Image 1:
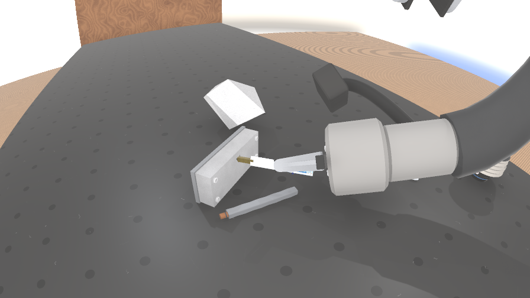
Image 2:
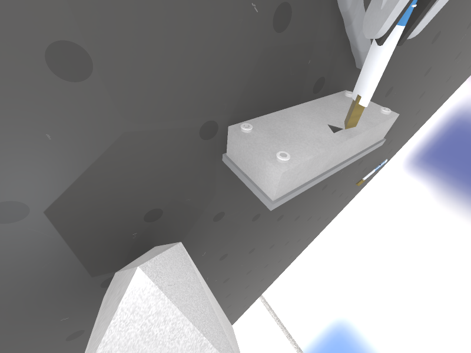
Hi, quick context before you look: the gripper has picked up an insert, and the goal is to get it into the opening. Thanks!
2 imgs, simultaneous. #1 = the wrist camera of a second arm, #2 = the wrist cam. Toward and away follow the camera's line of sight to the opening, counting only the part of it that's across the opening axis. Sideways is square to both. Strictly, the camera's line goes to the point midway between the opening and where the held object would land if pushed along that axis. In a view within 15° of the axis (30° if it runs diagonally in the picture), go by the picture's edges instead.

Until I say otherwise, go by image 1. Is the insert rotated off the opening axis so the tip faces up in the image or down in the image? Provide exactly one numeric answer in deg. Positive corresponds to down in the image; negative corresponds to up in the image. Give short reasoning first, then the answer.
Tip at [237, 158]
50 mm back along its center line: [291, 167]
If it were straight, that would be at [288, 173]
The difference has a component of 6.3 px up in the image
At about 1.15 px/mm, that's 6.3 / 1.15 = 5.5 mm
Its rear end leans asin(5.5 / 50) = 6° that way, so its tip points down in the image
Final answer: 6

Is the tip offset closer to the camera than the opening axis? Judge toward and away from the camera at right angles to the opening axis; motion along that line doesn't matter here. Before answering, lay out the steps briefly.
Image 1: tip at [237, 158], opening at [238, 158]
Image 2: tip at [348, 126], opening at [334, 128]
Let g be the gap along the axis, d the offset away from image 1's camera, and s the offset downward in image 1
s ≈ -0.1 mm
In image 1 it looks -0.4 mm out along the axis: 0.9 g + 0.43 d = -0.4
In image 2 it looks 4.7 mm across the axis (right is positive): -0.89 d - 0.45 s = 4.7
Solving: g = 2.1 mm, d = -5.2 mm
Final answer: Yes

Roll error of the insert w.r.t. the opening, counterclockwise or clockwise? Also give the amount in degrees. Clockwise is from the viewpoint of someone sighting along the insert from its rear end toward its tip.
Unclear from this view: probably between 42 degrees clockwise and 10 degrees clockwise. I'd look again from closer, or from another side.

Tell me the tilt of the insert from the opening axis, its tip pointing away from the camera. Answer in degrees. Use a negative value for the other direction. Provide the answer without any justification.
-7
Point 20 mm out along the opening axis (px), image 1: [257, 164]
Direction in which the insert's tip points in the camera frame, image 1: [-0.96, -0.15, 0.22]
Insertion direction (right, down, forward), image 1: [-0.90, -0.24, 0.35]
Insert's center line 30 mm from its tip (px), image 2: [379, 54]
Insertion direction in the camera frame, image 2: [-0.08, 0.71, 0.70]
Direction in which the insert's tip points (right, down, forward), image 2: [0.05, 0.63, 0.77]
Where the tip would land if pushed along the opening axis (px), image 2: [346, 130]
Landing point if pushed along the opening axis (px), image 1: [236, 157]
